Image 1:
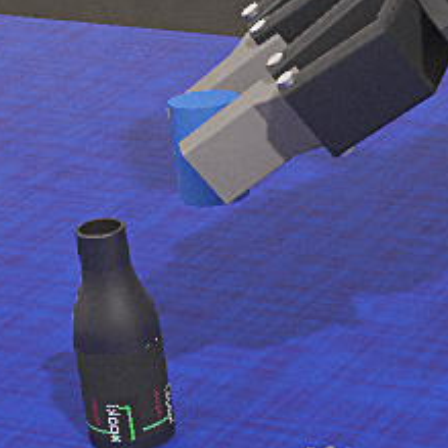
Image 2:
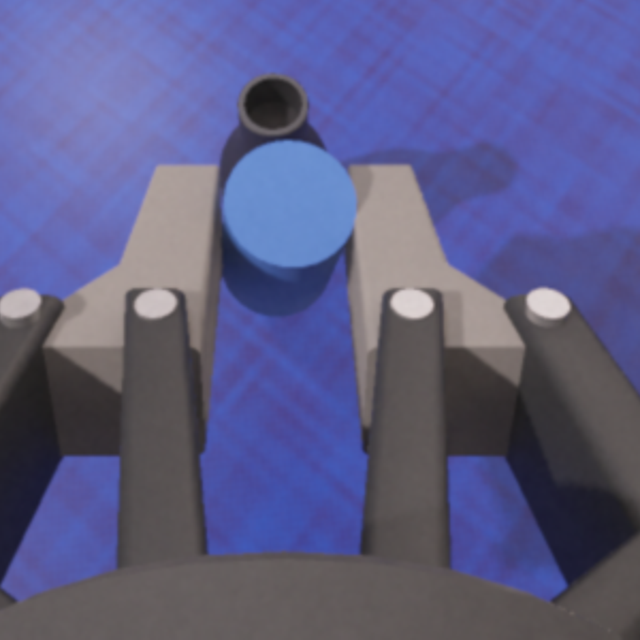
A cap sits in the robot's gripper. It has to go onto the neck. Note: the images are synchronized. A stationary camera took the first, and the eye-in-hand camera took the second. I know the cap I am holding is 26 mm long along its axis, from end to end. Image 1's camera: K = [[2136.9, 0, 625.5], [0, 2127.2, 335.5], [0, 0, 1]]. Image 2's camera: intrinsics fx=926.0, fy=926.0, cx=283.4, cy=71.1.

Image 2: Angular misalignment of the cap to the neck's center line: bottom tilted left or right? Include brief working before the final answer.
Bottom at [276, 260]
20 mm back along its center line: [287, 216]
If it were straight, that would be at [274, 214]
The difference has a component of 12.1 px right
At about 7.29 px/mm, that's 12.1 / 7.29 = 1.7 mm
Its upper end leans asin(1.7 / 20) = 5° that way, so its bottom points left
Answer: Left

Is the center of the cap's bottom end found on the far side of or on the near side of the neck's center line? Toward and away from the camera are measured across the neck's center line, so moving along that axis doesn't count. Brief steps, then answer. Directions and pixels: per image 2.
Image 2: bottom at [276, 260], neck at [273, 103]
Image 1: bottom at [215, 196], neck at [99, 227]
Let g be the gap along the axis, d the offset away from image 2's camera, and s the offset to the right in image 2
s ≈ -0.1 mm
In image 2 it looks -24.5 mm out along the axis: 0.47 g + 0.88 d = -24.5
In image 1 it looks 3.8 mm out along the axis: 0.93 g - 0.02 d + 0.37 s = 3.8
Solving: g = 3.5 mm, d = -29.7 mm
Answer: Near side
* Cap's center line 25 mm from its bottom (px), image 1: [203, 101]
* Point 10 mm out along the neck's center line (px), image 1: [93, 190]
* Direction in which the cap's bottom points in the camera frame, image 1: [0.05, 0.93, 0.37]
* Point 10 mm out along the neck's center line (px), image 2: [272, 75]
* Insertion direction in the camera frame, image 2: [0.00, 0.50, 0.87]
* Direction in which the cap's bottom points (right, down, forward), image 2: [-0.08, 0.48, 0.87]
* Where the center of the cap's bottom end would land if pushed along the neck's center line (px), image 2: [276, 268]
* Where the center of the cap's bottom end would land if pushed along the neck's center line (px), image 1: [217, 208]

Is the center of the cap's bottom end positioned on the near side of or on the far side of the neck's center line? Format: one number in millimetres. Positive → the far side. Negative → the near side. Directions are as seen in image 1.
2.2

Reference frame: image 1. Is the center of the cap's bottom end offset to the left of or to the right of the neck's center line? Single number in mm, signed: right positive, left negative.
29.5

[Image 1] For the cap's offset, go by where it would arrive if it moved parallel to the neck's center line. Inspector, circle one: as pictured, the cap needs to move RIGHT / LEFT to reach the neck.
Left
